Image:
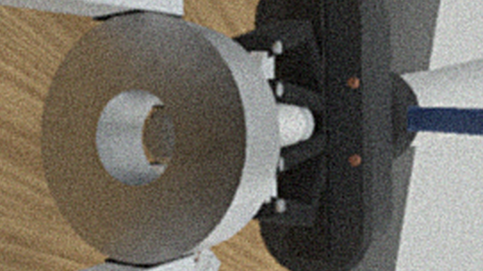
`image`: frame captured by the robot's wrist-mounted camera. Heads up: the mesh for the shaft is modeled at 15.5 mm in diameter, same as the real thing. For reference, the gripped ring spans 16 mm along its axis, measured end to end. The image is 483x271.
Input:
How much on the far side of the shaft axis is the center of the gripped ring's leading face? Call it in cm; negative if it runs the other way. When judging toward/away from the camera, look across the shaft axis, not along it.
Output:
-1.62
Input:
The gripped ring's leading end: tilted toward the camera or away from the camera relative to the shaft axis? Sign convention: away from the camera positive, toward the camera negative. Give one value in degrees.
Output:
-1
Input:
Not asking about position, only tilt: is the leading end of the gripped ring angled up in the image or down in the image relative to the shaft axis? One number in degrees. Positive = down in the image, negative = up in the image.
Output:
3
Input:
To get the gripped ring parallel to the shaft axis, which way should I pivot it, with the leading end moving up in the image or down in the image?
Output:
up
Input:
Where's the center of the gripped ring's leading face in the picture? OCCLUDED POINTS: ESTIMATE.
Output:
[176, 137]
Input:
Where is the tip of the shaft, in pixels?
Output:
[162, 136]
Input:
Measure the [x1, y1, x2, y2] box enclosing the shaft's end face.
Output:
[144, 114, 181, 157]
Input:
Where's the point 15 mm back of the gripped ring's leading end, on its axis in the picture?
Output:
[137, 137]
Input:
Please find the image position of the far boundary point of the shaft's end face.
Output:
[144, 138]
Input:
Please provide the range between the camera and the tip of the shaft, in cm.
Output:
16.8 cm
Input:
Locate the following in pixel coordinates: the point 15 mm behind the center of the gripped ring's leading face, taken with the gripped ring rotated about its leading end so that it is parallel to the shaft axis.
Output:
[139, 141]
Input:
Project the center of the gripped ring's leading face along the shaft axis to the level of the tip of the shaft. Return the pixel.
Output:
[215, 133]
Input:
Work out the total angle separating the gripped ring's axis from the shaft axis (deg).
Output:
3°
